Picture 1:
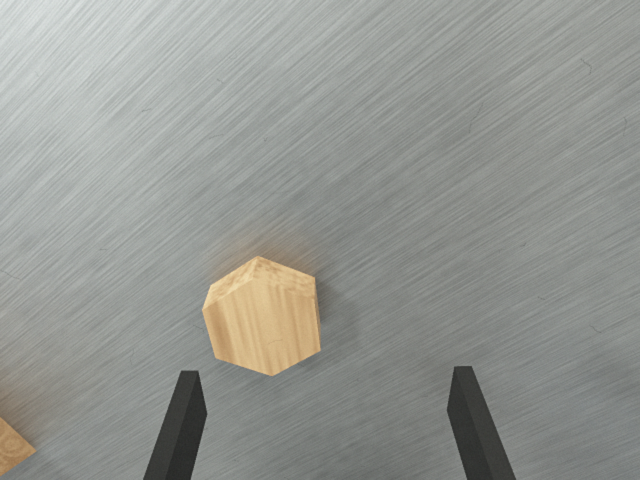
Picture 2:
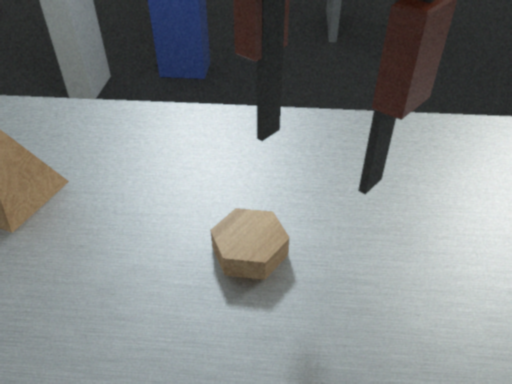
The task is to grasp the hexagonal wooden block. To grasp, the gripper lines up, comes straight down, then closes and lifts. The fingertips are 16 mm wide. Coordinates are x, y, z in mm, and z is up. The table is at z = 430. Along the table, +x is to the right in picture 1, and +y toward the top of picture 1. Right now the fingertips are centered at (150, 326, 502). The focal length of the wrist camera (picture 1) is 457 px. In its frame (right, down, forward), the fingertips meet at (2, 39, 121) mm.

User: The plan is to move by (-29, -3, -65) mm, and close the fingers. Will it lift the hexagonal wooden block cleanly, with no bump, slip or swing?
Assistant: No.

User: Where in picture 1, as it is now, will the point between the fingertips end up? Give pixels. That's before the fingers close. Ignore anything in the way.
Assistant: (250, 263)

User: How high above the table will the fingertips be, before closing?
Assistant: 7 mm

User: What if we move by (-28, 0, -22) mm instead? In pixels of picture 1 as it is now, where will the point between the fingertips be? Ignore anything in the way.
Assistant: (234, 331)

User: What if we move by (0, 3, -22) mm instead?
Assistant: (325, 325)

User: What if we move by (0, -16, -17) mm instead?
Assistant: (325, 379)

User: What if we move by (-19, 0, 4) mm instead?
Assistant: (254, 400)

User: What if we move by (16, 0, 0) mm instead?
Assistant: (385, 388)

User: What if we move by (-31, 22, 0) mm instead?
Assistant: (197, 325)
